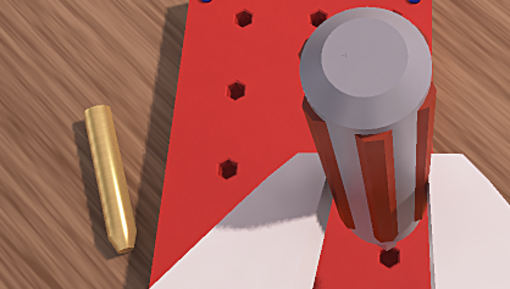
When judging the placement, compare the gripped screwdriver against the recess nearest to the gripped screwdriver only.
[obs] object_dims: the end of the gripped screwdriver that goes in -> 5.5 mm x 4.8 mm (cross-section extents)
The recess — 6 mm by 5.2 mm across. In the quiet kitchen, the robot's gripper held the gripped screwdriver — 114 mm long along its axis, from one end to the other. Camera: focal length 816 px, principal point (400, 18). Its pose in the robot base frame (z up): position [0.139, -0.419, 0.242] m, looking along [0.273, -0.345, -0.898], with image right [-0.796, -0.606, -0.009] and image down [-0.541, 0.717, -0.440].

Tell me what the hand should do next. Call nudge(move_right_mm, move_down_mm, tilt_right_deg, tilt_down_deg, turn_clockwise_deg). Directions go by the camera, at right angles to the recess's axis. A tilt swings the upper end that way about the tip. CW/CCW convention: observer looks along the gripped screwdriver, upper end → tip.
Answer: nudge(0.0, -0.2, 0, 0, 0)
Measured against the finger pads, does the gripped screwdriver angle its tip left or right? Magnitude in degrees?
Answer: 0°
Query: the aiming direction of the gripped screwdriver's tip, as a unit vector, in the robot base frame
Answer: [0.00, 0.00, -1.00]
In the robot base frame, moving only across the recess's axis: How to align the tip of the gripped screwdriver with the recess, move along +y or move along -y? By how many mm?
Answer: 0 mm
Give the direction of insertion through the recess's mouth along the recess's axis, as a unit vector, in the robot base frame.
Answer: [0.00, 0.00, -1.00]
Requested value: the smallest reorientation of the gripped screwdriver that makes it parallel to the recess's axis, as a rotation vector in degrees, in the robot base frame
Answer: [0, 0, 0]
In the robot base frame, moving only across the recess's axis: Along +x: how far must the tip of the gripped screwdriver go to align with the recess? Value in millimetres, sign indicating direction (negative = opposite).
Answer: 0
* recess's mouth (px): (389, 256)
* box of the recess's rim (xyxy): [379, 246, 398, 267]
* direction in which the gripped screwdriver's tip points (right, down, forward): [0.01, 0.44, 0.90]
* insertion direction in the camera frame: [0.01, 0.44, 0.90]
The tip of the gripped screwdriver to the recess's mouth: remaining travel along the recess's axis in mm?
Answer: Hard to tell from nearly end-on: about 21 to 45 mm. A look from the side would settle it.
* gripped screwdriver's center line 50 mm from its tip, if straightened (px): (380, 188)
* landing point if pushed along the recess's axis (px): (389, 257)
